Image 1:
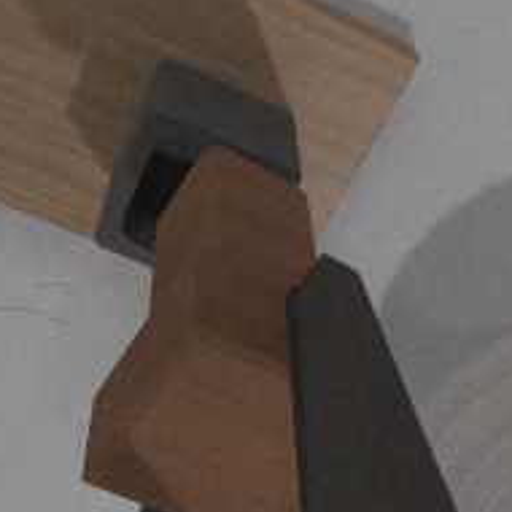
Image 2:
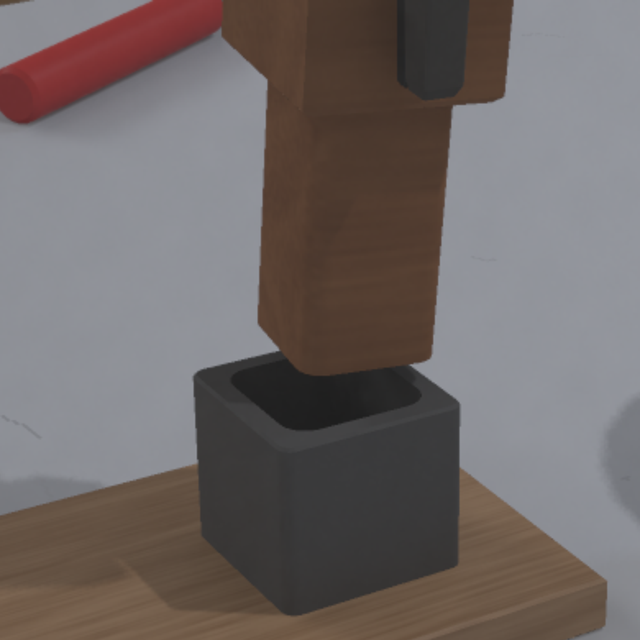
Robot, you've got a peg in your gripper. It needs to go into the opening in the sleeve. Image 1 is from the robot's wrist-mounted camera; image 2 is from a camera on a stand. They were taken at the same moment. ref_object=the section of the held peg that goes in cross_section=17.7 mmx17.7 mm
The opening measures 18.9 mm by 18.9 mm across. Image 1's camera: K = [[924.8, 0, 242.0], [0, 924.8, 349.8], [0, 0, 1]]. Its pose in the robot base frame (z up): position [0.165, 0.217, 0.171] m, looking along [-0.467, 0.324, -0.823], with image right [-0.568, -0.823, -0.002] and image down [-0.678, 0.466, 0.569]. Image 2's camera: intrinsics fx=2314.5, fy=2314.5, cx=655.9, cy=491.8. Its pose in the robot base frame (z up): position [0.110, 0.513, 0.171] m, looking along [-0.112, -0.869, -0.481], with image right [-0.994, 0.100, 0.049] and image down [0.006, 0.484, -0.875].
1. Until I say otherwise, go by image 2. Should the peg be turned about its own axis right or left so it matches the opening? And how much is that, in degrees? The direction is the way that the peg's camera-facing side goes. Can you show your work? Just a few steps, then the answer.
Across its leading end, its midline runs from x=276, y=346 to x=409, y=329
Matched to the opening, that would run from x=280, y=349 to x=406, y=326
So it's rolled about 6° left
=> 6 degrees right
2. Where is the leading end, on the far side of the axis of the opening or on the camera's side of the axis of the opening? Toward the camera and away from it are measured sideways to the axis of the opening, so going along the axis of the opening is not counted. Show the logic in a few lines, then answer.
Image 2: leading end at x=344, y=337, opening at x=325, y=387
Image 1: leading end at x=231, y=215, opening at x=195, y=209
Let g be the gap along the axis, d the offset away from image 2's camera, and s the offset to the right in image 2
s ≈ 2.4 mm
In image 2 it looks 6.0 mm out along the axis: 0.9 g + 0.44 d = 6.0
In image 1 it looks 0.3 mm out along the axis: 0.44 g - 0.61 d + 0.66 s = 0.3
Solving: g = 4.2 mm, d = 5.1 mm
=> Far side
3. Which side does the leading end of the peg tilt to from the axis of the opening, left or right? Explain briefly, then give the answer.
Leading end at x=344, y=337
30 mm back along its center line: x=358, y=107
If it were straight, that would be at x=340, y=104
The difference has a component of 18.4 px right
At about 8.64 px/mm, that's 18.4 / 8.64 = 2.1 mm
Its back end leans asin(2.1 / 30) = 4° that way, so its leading end points left
=> Left
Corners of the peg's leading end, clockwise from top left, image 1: x=209, y=139, x=315, y=196, x=251, y=283, x=149, y=234
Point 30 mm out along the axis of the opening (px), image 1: x=184, y=316
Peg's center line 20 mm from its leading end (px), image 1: x=234, y=294
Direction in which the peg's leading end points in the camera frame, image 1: [-0.02, -0.62, 0.78]
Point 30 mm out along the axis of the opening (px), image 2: x=320, y=154
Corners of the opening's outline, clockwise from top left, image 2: x=220, y=374, x=355, y=342, x=432, y=399, x=293, y=436
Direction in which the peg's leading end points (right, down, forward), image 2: [-0.12, 0.86, 0.49]
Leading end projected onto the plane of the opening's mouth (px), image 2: x=345, y=368
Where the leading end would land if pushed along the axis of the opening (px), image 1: x=231, y=202
